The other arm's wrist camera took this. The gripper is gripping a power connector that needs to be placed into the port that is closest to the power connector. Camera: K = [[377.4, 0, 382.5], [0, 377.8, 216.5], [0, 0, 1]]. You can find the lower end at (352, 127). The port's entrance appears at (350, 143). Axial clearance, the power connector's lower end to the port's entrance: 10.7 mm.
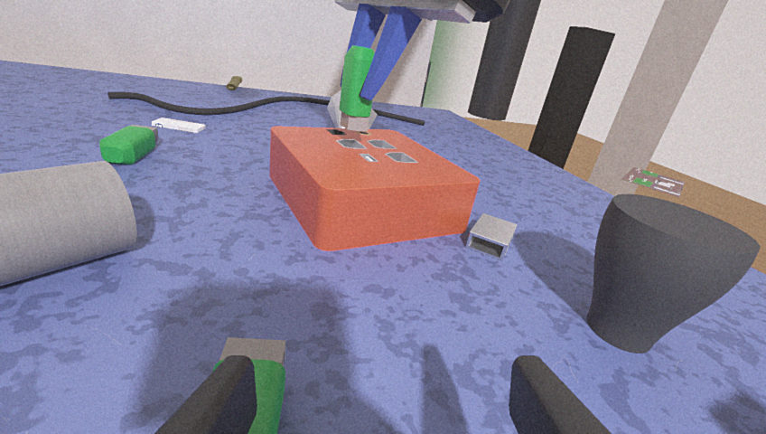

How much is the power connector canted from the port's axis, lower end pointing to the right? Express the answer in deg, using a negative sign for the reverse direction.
0
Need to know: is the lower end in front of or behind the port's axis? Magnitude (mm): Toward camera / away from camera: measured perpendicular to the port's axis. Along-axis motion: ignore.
Can't tell exactly from this view: probably between 5.0 mm in front and 5.0 mm behind. I'd look again from closer, or from another side.
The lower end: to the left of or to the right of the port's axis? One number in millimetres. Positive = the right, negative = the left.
0.0
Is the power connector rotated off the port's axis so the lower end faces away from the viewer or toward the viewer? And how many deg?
0°
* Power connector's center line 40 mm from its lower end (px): (361, 60)
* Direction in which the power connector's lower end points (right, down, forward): [-0.16, 0.89, 0.43]
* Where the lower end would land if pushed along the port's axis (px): (350, 143)
